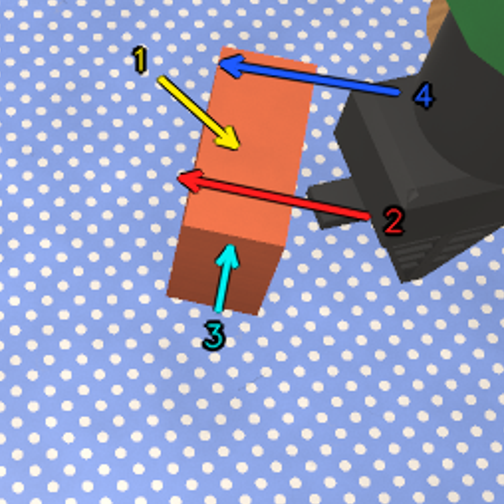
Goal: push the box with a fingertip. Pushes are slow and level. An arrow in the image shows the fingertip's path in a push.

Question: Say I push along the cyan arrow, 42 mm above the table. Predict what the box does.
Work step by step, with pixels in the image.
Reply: The push goes from (218, 309) to (230, 248).
In the image, it goes mostly up.
The center of mass is at (239, 183). Projected to the push's height, it's at (244, 167).
The push's line passes through the center of mass.
Pushing up, through the center of mass, slides it with almost no turn.
Answer: It slides along with almost no turn.
